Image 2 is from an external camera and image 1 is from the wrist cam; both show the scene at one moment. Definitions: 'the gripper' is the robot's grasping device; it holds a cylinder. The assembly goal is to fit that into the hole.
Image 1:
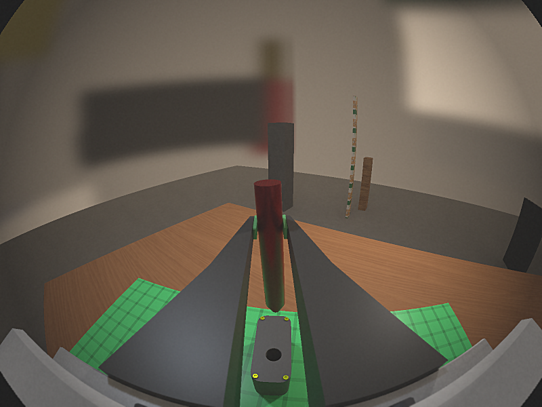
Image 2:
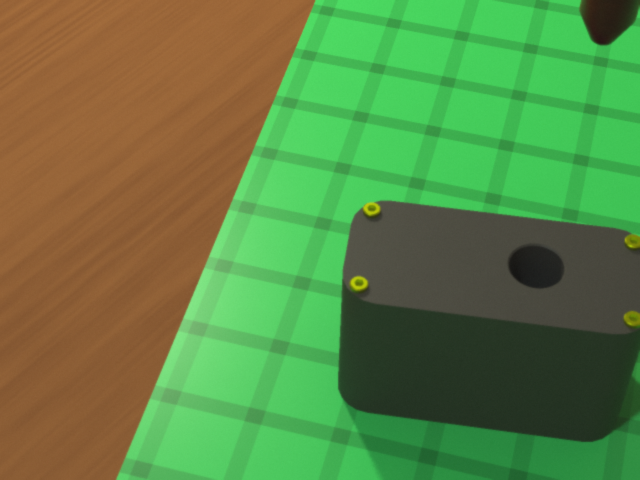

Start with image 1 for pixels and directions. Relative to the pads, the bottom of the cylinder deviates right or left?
Right

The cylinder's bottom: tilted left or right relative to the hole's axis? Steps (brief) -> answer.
Bottom at (275, 309)
50 mm back along its center line: (272, 256)
If it were straight, that would be at (275, 255)
The difference has a component of 3.5 px left
At about 1.69 px/mm, that's 3.5 / 1.69 = 2.1 mm
Its top leans asin(2.1 / 50) = 2° that way, so its bottom points right
Final answer: Right

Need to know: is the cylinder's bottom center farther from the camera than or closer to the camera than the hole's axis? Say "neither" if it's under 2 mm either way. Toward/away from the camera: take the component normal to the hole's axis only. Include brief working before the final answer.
Image 1: bottom at (275, 309), hole at (273, 354)
Image 2: bottom at (602, 36), hole at (536, 265)
Let g be the gap along the axis, d the offset away from image 1's camera, and s the offset to the right in image 1
s ≈ 2.3 mm
In image 1 it looks 34.6 mm out along the axis: 0.45 g + 0.89 d - 0.01 s = 34.6
In image 2 it looks 58.6 mm out along the axis: 0.65 g - 0.12 d + 0.75 s = 58.6
Solving: g = 86.6 mm, d = -4.9 mm
Final answer: Closer
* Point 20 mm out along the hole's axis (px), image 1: (273, 346)
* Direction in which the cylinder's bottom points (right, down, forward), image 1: [0.05, 0.94, 0.34]
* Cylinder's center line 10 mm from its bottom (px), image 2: (609, 6)
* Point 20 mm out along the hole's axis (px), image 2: (546, 220)
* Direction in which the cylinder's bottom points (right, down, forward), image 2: [-0.02, 0.62, 0.79]
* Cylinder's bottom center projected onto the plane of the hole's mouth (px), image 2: (552, 261)
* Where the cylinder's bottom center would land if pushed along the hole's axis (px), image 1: (275, 358)

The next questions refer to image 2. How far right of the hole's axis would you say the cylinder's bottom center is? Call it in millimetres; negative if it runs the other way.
4.1

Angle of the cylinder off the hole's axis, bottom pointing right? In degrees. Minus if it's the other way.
-1

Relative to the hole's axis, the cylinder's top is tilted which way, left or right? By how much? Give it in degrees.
Right, 1°
